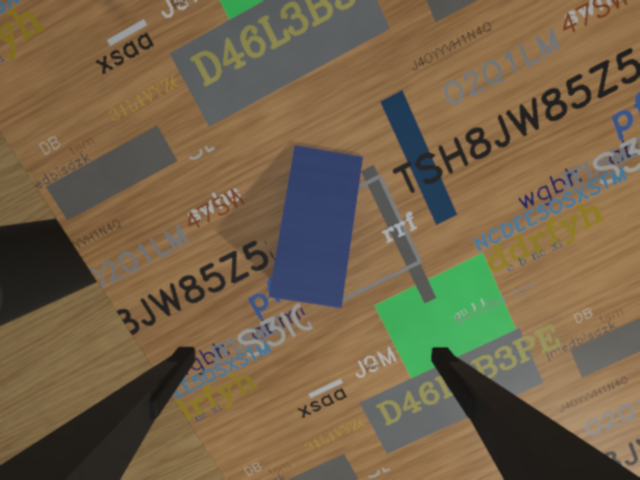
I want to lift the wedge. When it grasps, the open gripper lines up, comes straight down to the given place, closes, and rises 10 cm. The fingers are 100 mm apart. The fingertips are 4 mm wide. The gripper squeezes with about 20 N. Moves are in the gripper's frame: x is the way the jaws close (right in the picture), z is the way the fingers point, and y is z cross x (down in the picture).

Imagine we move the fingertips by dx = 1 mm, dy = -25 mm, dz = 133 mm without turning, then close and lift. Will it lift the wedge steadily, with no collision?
Yes

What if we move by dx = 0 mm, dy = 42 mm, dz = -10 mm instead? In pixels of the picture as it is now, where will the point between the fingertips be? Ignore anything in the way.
(313, 460)

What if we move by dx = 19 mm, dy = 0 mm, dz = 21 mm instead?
(353, 332)

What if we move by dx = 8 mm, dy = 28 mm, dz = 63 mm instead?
(326, 346)
